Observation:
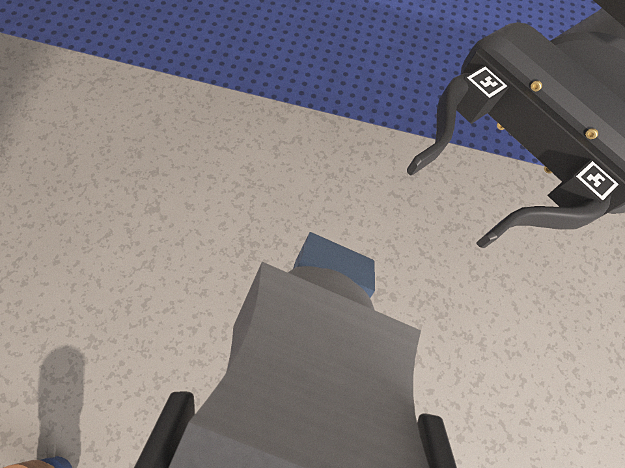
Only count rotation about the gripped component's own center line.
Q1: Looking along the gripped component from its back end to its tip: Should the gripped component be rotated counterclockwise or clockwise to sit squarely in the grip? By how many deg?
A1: counterclockwise, 20 degrees
